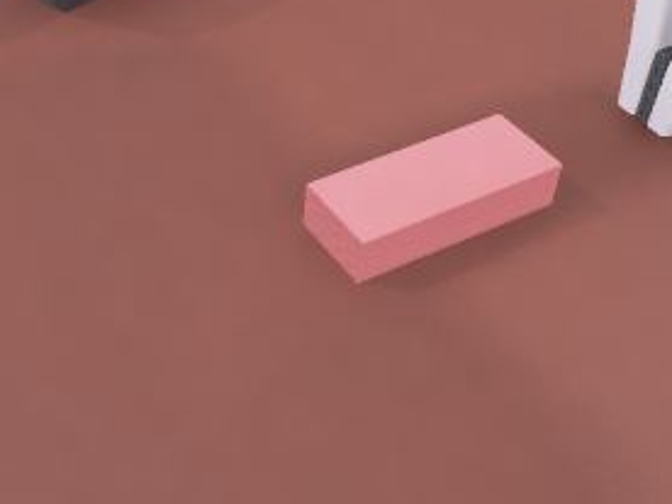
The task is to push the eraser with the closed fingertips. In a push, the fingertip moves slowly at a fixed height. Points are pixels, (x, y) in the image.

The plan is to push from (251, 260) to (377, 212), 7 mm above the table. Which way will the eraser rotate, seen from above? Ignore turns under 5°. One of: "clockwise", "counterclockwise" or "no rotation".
no rotation
